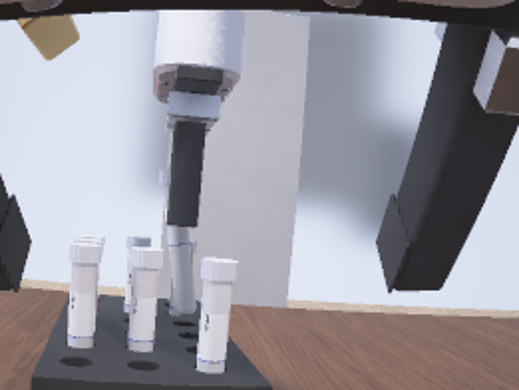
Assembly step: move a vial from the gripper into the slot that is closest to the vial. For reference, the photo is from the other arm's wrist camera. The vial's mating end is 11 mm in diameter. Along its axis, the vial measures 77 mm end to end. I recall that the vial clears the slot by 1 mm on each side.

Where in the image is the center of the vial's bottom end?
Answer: (187, 315)
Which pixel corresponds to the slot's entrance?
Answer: (184, 323)
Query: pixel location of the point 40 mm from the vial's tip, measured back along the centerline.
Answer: (179, 240)
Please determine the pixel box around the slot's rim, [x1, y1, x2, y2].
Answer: [172, 321, 196, 326]
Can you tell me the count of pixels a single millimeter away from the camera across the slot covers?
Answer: 0.4
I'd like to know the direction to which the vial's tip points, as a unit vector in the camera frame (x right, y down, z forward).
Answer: [0.10, 0.99, 0.09]
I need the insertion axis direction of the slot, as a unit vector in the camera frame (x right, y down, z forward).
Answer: [-0.09, 0.99, 0.06]
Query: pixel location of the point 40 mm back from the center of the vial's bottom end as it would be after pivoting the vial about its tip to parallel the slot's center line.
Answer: (193, 239)
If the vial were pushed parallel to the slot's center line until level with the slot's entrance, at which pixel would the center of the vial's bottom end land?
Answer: (186, 324)
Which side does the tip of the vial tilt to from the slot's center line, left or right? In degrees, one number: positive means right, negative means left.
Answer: 11
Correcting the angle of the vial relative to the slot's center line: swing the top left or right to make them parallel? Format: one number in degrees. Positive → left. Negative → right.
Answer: -11
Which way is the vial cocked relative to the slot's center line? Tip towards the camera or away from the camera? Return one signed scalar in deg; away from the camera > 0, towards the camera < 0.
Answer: 1
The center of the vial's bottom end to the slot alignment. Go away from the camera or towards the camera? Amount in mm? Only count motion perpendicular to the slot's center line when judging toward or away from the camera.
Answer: Can't tell exactly from this view: probably between 15 mm towards and 6 mm away. A closer look or another angle would help.
